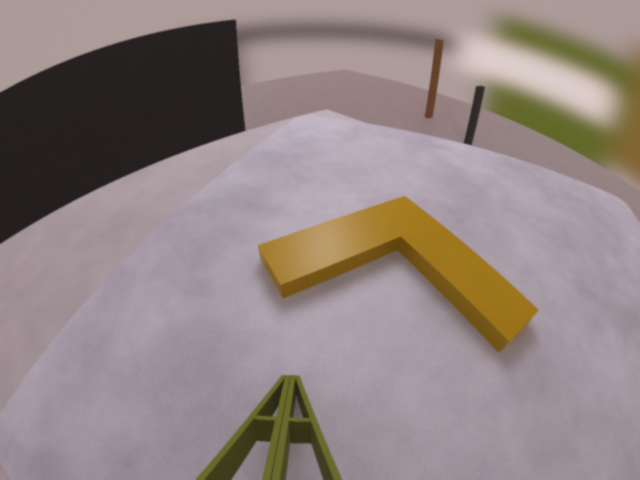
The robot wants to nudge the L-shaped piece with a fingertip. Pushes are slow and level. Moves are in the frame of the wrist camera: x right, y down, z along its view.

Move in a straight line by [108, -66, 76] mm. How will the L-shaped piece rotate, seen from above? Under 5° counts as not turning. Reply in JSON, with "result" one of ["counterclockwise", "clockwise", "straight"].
{"result": "counterclockwise"}

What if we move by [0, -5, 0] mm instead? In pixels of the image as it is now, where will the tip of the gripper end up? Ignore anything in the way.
[290, 371]
